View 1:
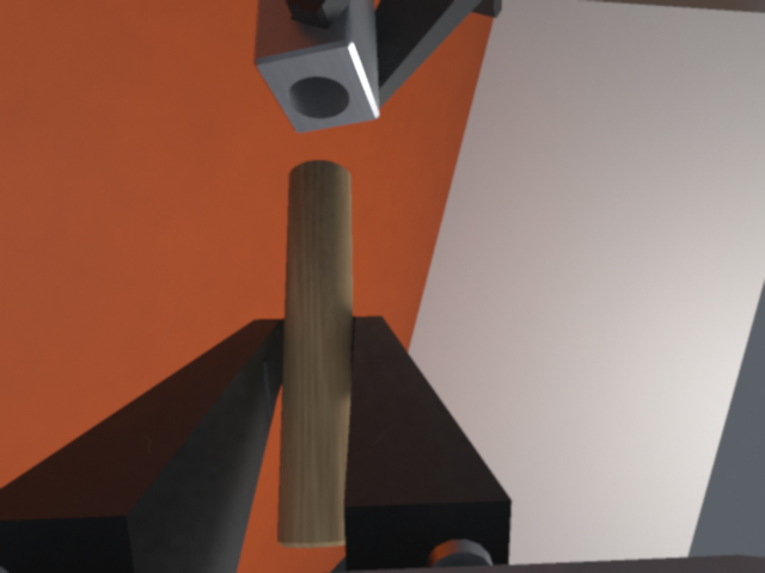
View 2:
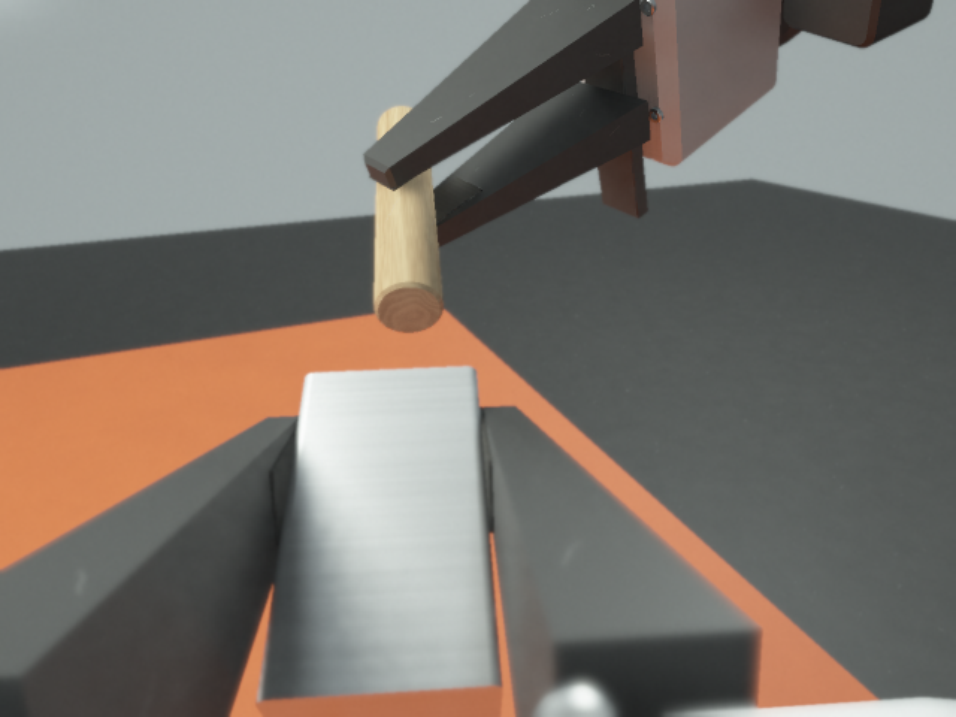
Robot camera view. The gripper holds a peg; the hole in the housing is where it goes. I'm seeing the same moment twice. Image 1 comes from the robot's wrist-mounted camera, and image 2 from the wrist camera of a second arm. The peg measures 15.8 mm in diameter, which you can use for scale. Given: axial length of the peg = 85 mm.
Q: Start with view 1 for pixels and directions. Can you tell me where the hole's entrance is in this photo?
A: (318, 98)
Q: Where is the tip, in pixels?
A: (320, 174)
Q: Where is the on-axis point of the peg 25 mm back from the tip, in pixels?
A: (319, 265)
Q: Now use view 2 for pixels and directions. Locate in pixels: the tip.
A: (409, 310)
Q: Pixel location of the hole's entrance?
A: (389, 415)
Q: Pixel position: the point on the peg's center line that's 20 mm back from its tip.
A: (407, 256)
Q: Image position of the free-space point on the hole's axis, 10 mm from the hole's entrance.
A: (390, 377)
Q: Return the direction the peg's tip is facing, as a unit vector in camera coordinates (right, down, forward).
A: [0.10, 0.70, -0.71]
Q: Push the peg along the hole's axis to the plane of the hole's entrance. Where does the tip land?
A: (408, 408)
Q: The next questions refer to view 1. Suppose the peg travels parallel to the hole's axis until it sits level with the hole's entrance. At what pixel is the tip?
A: (320, 88)
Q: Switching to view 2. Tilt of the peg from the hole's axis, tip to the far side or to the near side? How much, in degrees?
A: 1° to the near side
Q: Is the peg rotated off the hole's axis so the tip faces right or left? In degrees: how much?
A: 2° right
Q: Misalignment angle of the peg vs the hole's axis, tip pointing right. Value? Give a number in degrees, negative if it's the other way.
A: 2
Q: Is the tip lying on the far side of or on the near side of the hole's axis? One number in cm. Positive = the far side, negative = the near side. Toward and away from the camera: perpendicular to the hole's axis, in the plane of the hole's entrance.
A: -0.23
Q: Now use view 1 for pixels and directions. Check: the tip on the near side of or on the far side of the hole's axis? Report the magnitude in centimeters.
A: 0.43 cm to the near side
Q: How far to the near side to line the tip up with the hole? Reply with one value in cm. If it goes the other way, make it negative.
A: -0.43
